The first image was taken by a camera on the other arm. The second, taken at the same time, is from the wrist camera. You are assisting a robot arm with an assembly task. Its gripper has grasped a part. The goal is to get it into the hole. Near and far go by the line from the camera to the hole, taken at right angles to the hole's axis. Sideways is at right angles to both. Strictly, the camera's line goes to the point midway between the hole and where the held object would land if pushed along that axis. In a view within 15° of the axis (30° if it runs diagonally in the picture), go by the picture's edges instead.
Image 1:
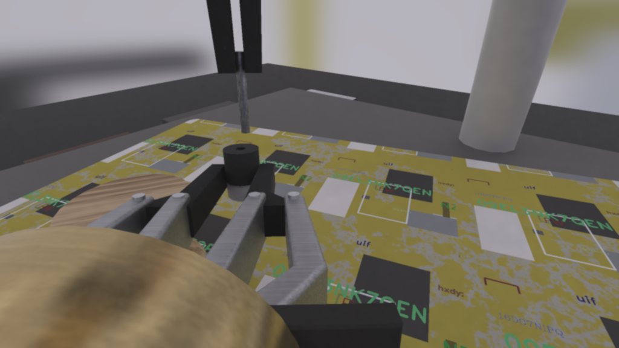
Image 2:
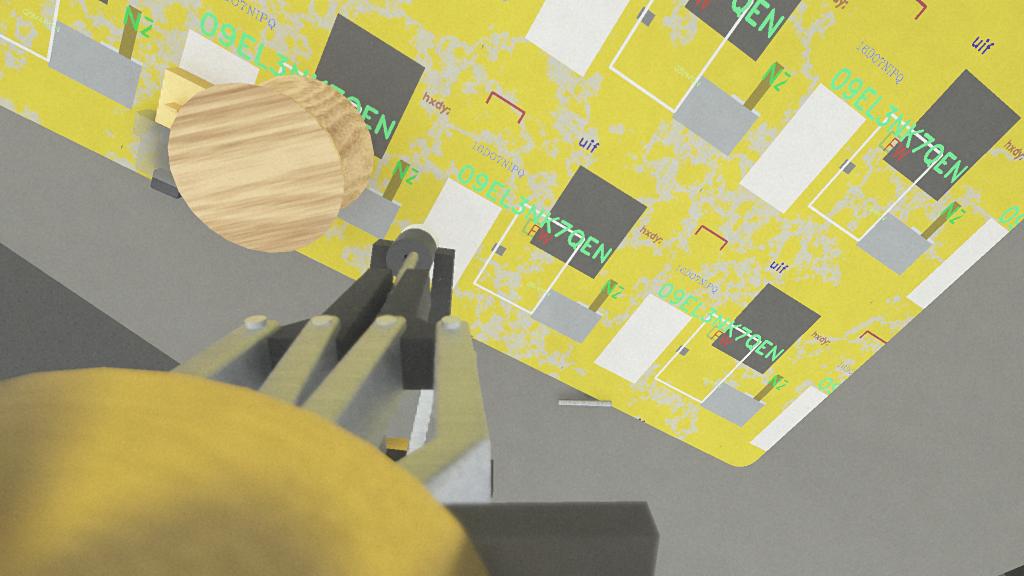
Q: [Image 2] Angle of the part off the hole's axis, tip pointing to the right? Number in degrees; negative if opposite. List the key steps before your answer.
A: Tip at (413, 257)
10 mm back along its center line: (409, 265)
If it were straight, that would be at (408, 264)
The difference has a component of 0.8 px to the right
At about 2.72 px/mm, that's 0.8 / 2.72 = 0.3 mm
Its back end leans asin(0.3 / 10) = 2° that way, so its tip points to the left
Answer: -2
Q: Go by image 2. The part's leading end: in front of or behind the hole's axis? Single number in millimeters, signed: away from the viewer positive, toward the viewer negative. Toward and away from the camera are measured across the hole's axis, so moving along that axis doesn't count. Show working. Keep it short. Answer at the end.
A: Image 2: tip at (413, 257), hole at (409, 260)
Image 1: tip at (245, 132), hole at (240, 148)
Let g be the gap along the axis, d the offset away from image 2's camera, and s the offset to the right in image 2
s ≈ 0.8 mm
In image 2 it looks -1.9 mm out along the axis: 0.33 g + 0.94 d - 0.01 s = -1.9
In image 1 it looks 8.5 mm out along the axis: 0.95 g - 0.24 d - 0.17 s = 8.5
Solving: g = 7.9 mm, d = -4.8 mm
Answer: -4.8
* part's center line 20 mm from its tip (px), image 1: (242, 94)
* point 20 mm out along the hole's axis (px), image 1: (237, 110)
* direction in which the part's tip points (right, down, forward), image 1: [-0.01, 0.91, 0.42]
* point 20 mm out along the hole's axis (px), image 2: (400, 275)
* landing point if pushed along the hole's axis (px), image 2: (416, 251)
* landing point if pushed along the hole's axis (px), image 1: (246, 146)
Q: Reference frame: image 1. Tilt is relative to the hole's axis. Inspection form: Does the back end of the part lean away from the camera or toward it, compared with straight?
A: The back end leans 2° toward the camera.
